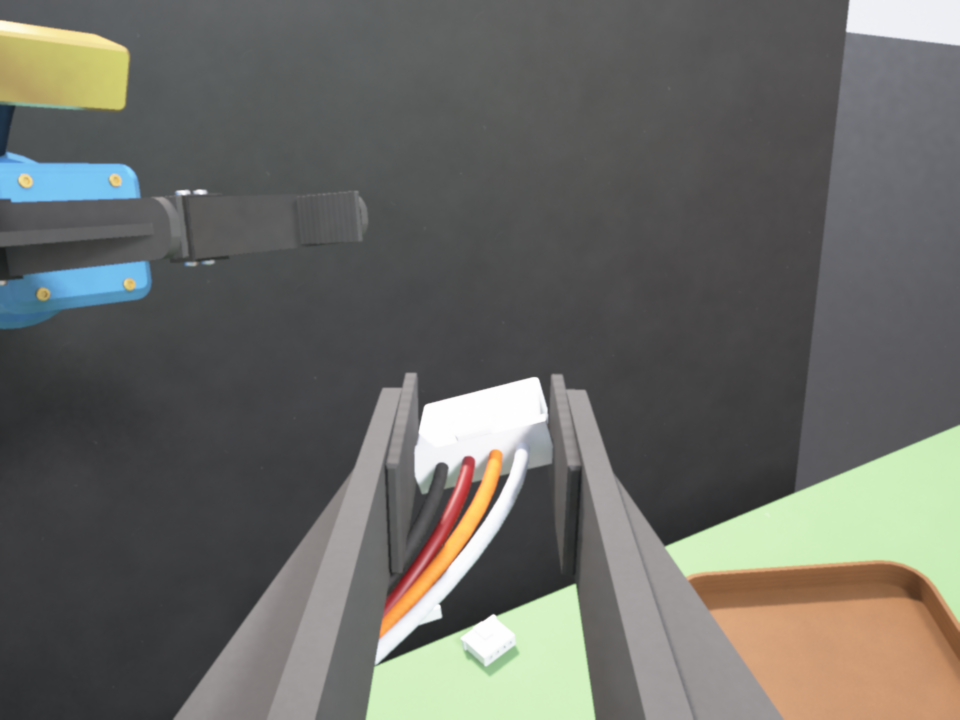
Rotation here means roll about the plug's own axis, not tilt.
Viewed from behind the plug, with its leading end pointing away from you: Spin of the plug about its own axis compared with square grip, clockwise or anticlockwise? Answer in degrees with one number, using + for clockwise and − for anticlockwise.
-17
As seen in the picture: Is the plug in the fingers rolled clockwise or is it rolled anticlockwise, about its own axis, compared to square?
Anticlockwise
